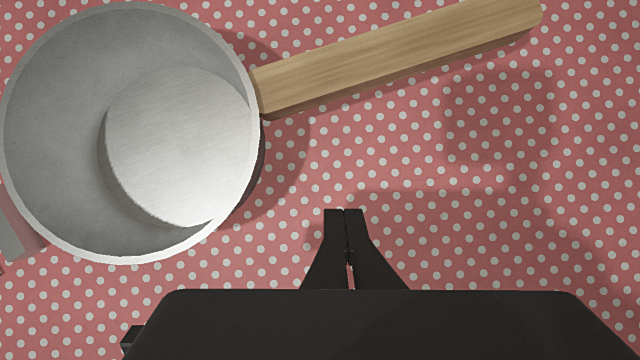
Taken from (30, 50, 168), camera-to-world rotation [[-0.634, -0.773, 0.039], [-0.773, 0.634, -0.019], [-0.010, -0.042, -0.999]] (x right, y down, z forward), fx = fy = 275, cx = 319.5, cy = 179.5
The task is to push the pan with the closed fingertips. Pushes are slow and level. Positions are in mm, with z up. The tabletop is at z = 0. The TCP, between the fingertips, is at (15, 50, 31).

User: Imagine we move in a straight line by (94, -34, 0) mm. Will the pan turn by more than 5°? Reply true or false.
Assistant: true
